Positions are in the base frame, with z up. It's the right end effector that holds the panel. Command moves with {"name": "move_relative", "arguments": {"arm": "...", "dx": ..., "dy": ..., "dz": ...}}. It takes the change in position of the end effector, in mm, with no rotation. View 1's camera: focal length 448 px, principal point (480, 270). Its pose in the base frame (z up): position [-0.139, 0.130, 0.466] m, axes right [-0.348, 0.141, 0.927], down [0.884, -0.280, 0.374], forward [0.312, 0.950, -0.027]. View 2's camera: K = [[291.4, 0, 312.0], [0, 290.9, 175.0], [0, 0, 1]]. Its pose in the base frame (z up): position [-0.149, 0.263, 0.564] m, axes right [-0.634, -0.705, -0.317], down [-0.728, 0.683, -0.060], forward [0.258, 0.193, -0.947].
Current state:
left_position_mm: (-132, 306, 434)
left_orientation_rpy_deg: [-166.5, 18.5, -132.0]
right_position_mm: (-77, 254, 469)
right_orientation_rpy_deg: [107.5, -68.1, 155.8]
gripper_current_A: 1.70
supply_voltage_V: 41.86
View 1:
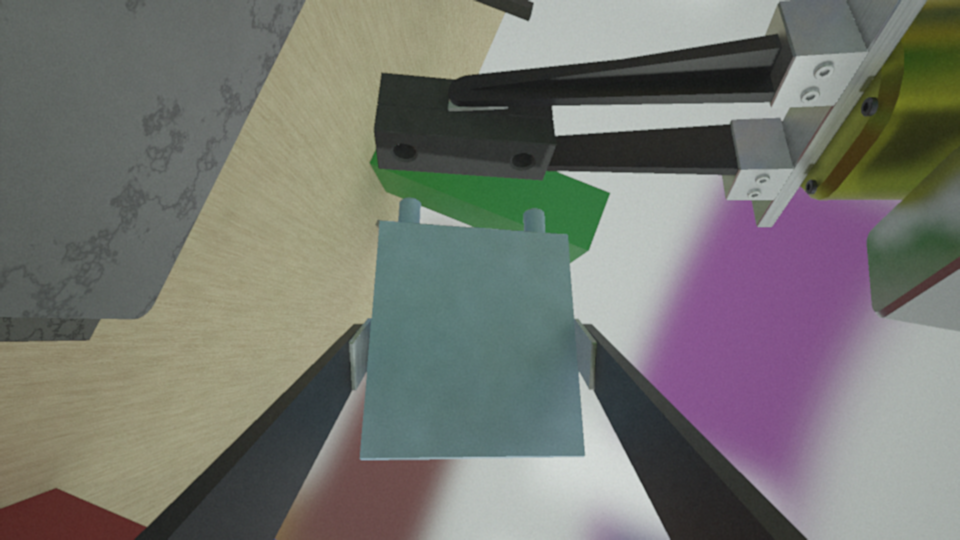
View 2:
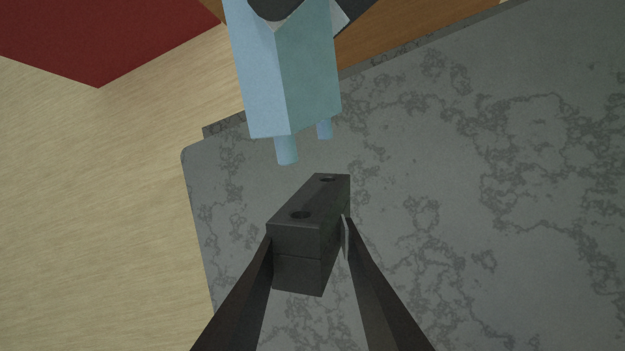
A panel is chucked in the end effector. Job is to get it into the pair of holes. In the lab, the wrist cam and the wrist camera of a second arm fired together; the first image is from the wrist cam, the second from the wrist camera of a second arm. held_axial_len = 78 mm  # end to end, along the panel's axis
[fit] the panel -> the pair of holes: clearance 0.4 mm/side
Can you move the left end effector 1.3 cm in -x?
{"name": "move_relative", "arguments": {"arm": "left", "dx": -13, "dy": 0, "dz": 0}}

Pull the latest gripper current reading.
1.70 A

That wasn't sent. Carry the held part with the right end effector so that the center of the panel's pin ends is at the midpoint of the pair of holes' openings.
{"name": "move_relative", "arguments": {"arm": "right", "dx": -13, "dy": 13, "dz": -10}}
